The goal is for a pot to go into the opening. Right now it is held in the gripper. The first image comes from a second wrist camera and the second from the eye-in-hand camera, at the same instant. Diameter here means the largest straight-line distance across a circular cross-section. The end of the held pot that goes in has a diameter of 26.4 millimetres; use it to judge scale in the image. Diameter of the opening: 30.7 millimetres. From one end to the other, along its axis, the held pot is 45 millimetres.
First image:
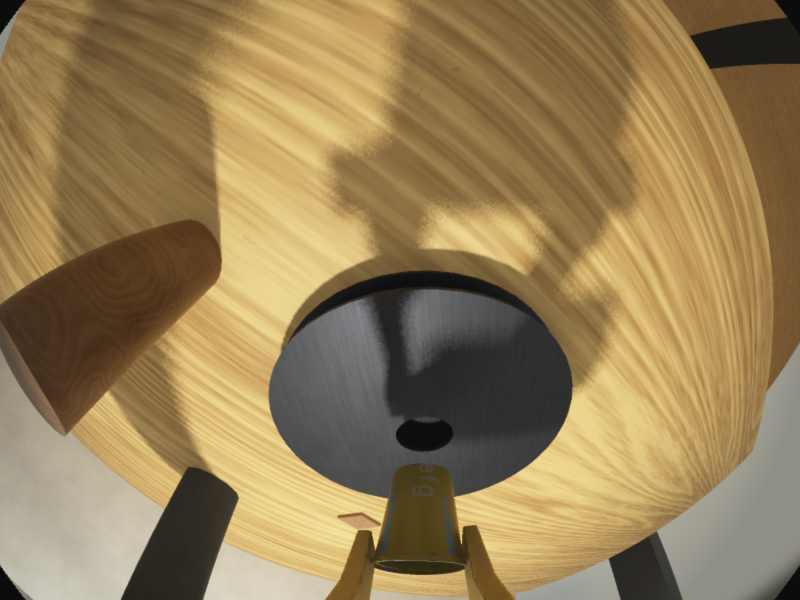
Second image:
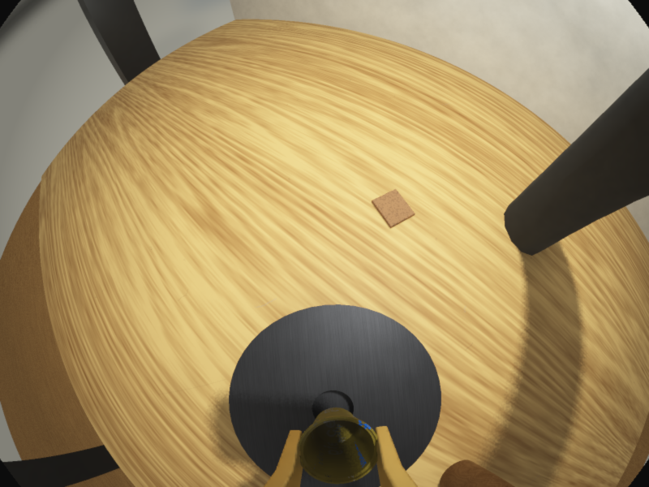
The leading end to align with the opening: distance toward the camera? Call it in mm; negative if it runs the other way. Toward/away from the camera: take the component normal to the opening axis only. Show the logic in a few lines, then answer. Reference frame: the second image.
The second image: leading end at (335, 426), opening at (332, 409)
The first image: leading end at (422, 476), opening at (424, 435)
Let g be the gap along the axis, d the offset away from the second image's camera, and s the offset to the right in the second image
s ≈ 1.9 mm
In the second image it looks 11.5 mm out along the axis: 0.29 g + 0.96 d - 0.02 s = 11.5
In the first image it looks 19.8 mm out along the axis: 0.79 g - 0.62 d - 0.04 s = 19.8
Solving: g = 28.0 mm, d = 3.6 mm
So: 3.6
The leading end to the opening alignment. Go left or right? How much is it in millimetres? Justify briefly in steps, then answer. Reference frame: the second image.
Leading end at (335, 426), opening at (332, 409)
Gap along the axis ≈ 28.2 mm
Pushed straight in, it lands at (335, 413)
Its miss has a component of 2.6 px right
Scale that way ≈ 1.37 px/mm
Offset = 2.6 / 1.37 = 1.9 mm
So: Left, 1.9 mm
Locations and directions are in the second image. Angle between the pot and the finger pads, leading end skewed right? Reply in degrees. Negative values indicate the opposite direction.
-4
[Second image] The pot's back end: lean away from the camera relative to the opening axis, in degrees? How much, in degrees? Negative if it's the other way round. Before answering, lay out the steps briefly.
If it were straight, the pot would be seen about 21° from end-on
It's seen about 18° from end-on
Its back end leans 21 - 18 = 3° toward the camera, so its leading end points away from the camera
So: -3
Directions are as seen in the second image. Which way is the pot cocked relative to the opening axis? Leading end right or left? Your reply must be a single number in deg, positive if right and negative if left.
-3
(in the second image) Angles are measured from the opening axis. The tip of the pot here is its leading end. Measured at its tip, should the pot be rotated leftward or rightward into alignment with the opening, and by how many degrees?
Rightward, 3°
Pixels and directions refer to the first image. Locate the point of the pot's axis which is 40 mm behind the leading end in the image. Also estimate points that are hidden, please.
(418, 558)
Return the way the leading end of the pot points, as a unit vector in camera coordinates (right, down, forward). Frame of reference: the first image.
[0.07, -0.48, 0.87]
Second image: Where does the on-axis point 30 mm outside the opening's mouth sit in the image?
(332, 422)
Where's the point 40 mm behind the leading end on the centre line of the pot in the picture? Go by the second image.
(338, 448)
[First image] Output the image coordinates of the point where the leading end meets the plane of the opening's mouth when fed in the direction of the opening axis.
(421, 431)
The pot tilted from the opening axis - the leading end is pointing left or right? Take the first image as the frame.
Right
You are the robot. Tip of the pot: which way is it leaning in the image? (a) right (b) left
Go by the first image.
a
